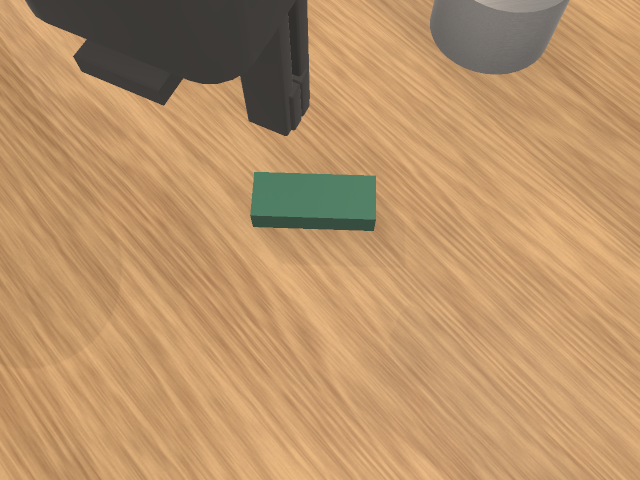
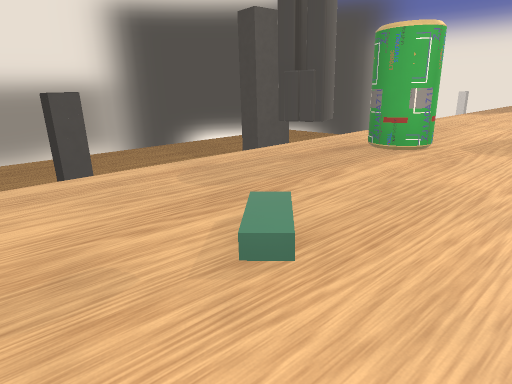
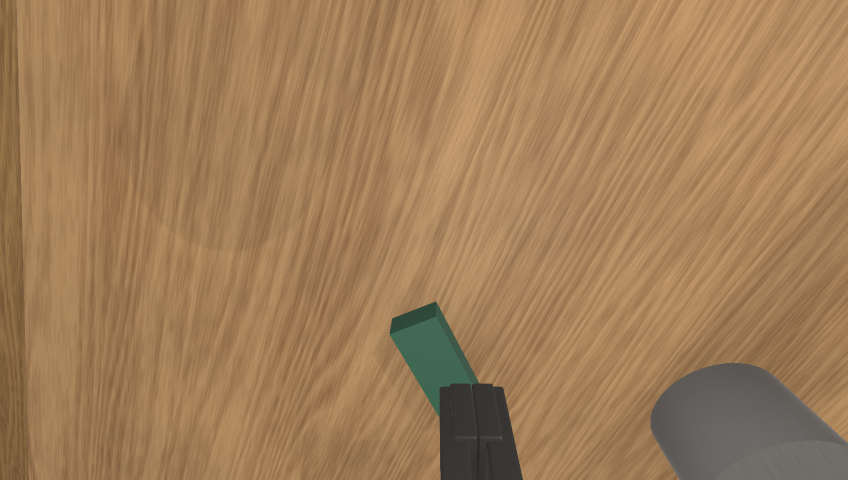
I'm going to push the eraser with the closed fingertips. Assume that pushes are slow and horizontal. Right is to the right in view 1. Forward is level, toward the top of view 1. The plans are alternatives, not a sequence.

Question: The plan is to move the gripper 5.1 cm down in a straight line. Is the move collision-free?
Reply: No.

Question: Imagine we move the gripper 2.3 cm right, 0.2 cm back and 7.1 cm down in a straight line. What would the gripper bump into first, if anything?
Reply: The eraser

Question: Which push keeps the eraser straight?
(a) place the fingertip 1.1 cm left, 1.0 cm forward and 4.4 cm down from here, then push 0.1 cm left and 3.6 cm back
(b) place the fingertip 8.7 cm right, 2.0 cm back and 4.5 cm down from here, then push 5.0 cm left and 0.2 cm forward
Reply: (b)
